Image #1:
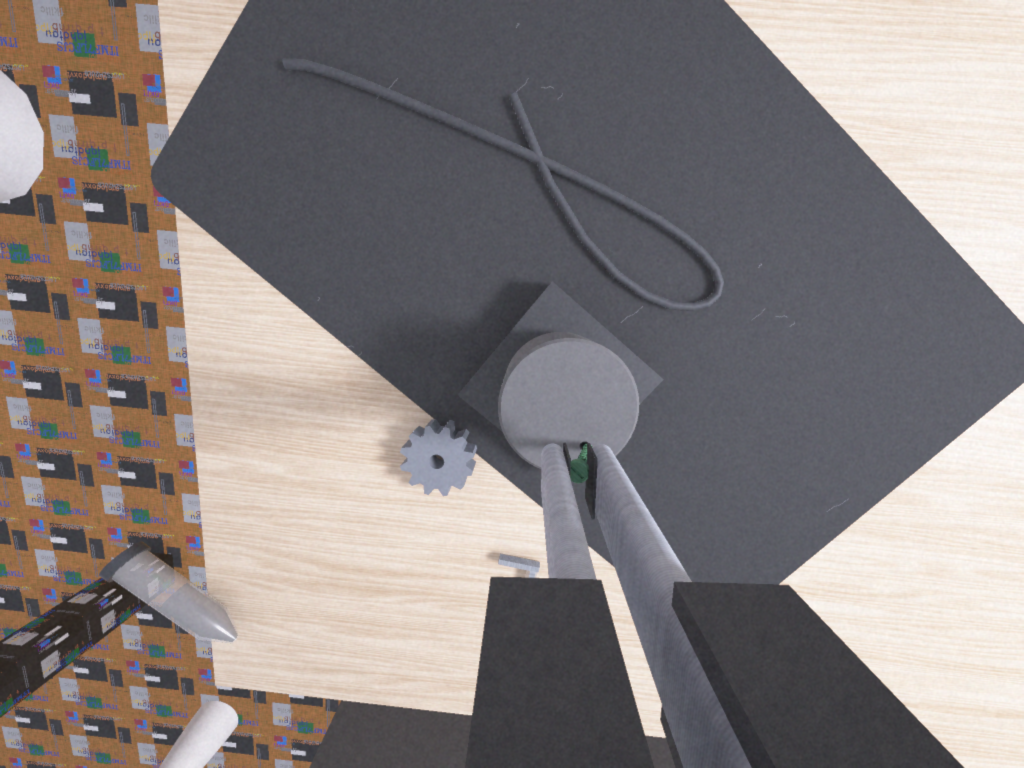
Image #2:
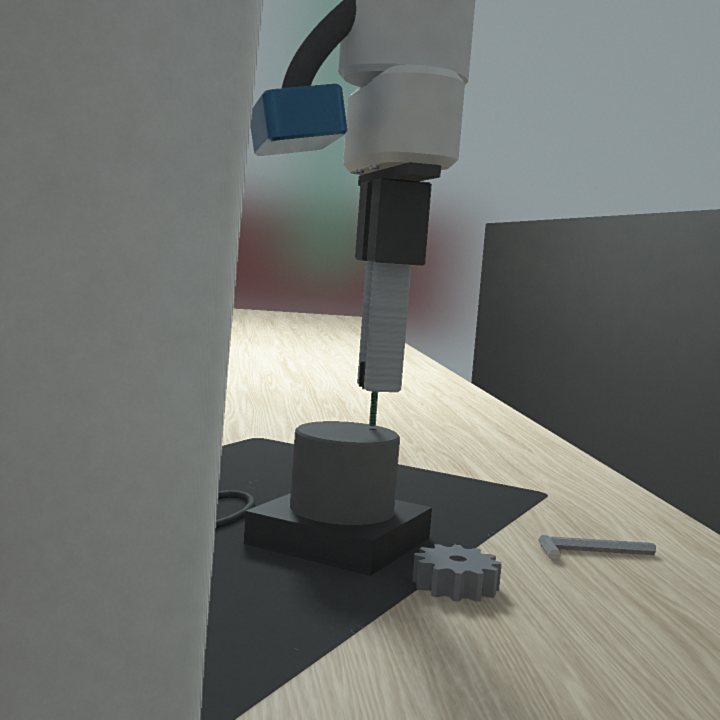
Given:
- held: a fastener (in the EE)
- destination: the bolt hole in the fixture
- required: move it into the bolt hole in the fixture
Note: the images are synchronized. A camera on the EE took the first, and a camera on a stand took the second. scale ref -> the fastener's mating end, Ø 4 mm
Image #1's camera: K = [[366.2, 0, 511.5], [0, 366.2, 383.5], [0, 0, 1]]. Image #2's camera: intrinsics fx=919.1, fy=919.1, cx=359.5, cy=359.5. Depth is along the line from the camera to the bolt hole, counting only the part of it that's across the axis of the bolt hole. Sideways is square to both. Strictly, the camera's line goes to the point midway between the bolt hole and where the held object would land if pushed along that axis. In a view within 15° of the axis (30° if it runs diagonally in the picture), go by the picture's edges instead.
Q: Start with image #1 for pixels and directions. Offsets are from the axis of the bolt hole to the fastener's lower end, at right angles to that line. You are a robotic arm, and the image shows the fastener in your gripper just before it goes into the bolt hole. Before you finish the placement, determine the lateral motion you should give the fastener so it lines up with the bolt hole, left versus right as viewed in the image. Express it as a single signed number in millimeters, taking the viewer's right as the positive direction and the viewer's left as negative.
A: -0.9 mm
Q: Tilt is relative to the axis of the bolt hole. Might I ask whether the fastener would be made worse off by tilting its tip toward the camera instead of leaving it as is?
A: No
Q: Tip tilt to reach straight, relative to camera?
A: 11° toward the camera.
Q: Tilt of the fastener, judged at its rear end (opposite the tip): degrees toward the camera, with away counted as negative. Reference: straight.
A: 11°
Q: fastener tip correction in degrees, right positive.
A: -13
